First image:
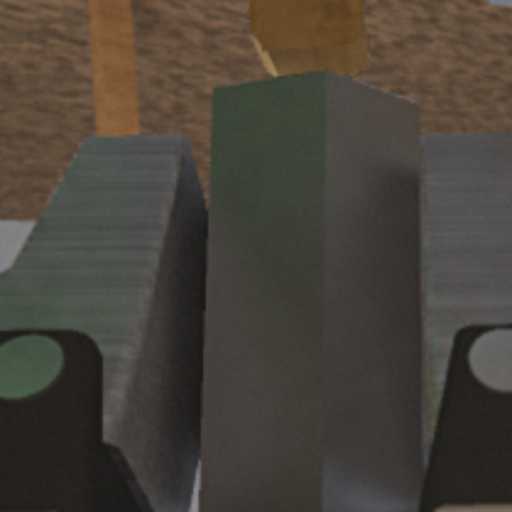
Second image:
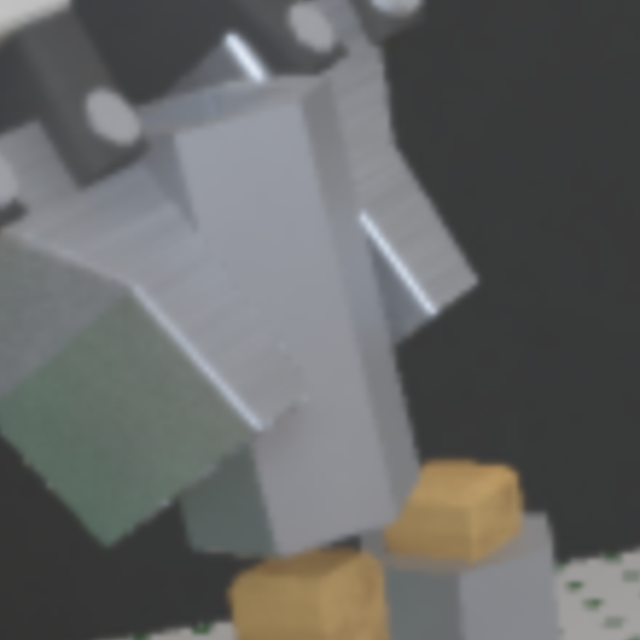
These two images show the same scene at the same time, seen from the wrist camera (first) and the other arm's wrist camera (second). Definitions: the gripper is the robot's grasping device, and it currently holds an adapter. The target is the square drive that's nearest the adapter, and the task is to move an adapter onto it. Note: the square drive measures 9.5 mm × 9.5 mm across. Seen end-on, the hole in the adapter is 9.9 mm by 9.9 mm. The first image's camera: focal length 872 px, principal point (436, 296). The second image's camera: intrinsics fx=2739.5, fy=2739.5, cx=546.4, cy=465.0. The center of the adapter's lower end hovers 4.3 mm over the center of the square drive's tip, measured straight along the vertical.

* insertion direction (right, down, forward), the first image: [-0.10, -0.99, 0.09]
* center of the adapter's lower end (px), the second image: (308, 515)
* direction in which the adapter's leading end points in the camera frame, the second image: [0.20, 0.93, 0.30]
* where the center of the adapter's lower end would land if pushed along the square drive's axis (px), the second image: (314, 565)
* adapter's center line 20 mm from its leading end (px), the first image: (311, 339)
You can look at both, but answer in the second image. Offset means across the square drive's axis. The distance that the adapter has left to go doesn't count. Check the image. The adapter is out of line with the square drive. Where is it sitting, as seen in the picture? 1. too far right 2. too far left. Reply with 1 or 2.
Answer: 1
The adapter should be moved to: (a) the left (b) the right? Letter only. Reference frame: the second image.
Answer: a
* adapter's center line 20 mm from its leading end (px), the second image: (251, 281)
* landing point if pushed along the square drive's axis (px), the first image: (309, 68)
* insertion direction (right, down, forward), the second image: [0.08, 0.96, 0.28]
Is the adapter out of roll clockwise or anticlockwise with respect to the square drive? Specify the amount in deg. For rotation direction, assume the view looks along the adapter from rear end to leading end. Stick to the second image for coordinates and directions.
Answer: clockwise, 13°
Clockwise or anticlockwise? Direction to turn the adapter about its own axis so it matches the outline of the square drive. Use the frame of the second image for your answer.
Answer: anticlockwise
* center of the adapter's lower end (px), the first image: (313, 116)
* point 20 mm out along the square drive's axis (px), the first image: (334, 288)
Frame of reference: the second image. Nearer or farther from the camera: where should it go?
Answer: farther
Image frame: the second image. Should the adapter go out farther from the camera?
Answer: Yes
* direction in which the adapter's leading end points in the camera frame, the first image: [-0.02, -0.98, 0.19]
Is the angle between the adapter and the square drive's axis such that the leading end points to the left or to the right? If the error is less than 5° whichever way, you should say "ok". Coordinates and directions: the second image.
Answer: right
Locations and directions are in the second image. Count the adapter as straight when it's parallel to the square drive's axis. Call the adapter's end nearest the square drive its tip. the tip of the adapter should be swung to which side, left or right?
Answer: left
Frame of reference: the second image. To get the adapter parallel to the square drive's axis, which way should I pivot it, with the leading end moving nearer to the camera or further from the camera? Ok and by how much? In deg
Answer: nearer, 1°
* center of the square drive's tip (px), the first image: (314, 62)
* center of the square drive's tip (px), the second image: (304, 562)
